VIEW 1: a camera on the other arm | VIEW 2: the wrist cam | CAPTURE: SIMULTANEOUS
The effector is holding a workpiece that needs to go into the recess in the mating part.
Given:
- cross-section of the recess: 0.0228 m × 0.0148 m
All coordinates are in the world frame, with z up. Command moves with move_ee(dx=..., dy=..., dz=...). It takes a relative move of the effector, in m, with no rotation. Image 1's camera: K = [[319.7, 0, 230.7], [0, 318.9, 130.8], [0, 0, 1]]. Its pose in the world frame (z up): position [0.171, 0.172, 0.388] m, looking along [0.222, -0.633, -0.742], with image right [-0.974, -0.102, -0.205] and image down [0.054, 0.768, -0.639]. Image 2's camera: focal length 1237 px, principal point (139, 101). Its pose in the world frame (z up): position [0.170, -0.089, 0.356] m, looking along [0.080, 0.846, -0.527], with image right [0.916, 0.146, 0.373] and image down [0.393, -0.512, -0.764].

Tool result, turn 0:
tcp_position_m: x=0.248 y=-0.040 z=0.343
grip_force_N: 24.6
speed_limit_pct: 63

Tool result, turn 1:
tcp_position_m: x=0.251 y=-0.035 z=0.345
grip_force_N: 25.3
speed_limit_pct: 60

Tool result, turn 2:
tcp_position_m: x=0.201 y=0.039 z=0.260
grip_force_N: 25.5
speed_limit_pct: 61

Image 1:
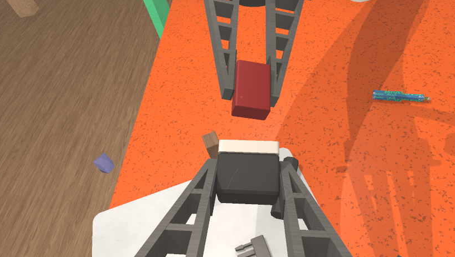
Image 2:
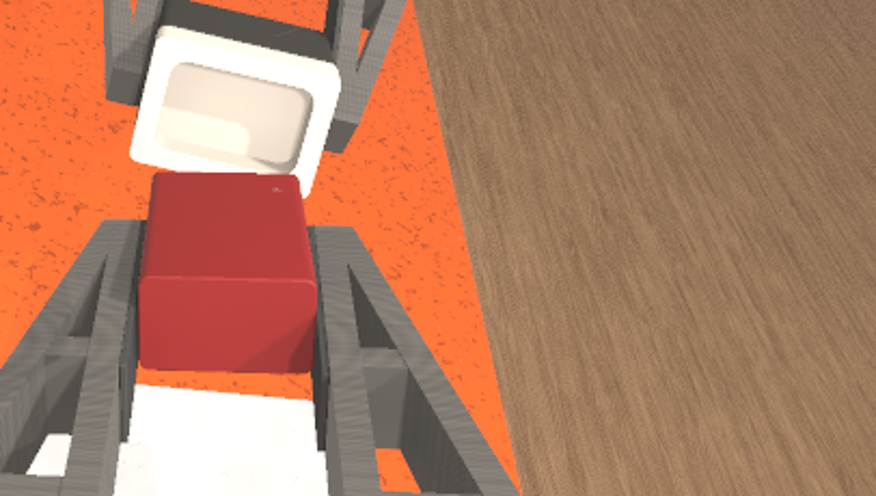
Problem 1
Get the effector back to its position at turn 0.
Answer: move_ee(dx=0.047, dy=-0.079, dz=0.083)

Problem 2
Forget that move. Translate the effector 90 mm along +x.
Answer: move_ee(dx=0.090, dy=0.000, dz=0.000)
